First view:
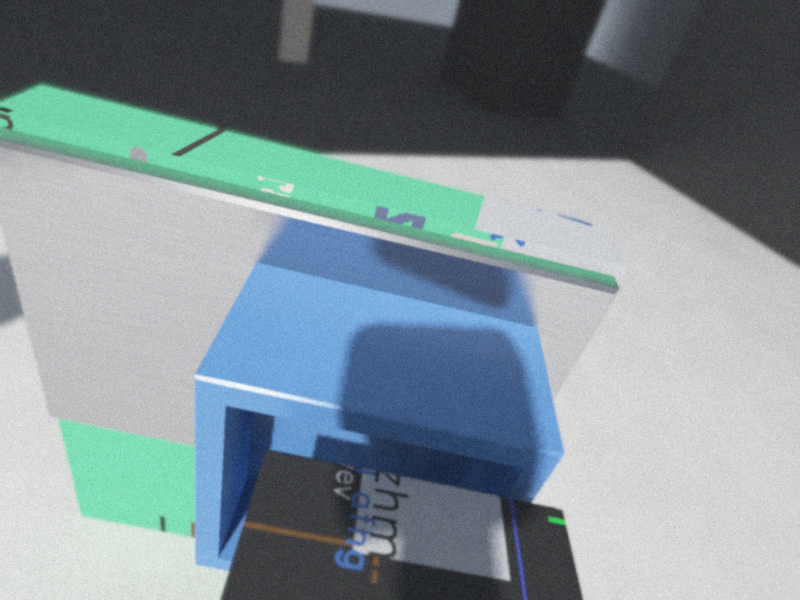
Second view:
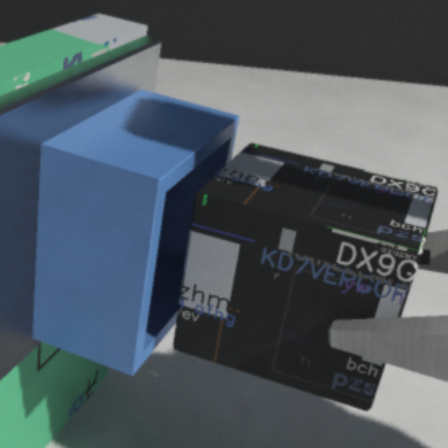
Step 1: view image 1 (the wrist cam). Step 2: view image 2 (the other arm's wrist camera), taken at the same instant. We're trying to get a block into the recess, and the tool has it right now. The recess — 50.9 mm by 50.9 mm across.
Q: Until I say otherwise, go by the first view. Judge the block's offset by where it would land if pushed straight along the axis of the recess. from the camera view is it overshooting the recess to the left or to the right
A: to the right

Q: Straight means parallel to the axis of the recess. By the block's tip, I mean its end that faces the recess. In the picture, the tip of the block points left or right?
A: left

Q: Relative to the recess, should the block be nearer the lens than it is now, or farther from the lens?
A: Nearer

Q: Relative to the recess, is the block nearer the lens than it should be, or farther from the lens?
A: Farther

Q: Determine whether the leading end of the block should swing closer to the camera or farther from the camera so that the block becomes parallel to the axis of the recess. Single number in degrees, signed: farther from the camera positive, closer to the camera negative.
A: -1

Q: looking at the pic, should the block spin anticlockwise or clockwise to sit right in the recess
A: anticlockwise

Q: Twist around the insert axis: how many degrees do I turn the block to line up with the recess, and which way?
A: 2°, counterclockwise
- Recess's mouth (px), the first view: (351, 519)
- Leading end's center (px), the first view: (383, 554)
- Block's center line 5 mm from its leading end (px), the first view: (381, 581)
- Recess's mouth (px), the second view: (188, 241)
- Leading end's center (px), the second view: (211, 242)
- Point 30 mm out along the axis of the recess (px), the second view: (284, 272)
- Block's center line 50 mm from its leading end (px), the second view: (373, 287)
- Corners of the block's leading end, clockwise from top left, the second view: (195, 193), (247, 145), (223, 279), (172, 344)
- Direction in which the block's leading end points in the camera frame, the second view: [-0.92, -0.29, 0.26]
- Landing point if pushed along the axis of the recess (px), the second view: (196, 237)
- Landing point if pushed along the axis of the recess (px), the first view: (385, 530)
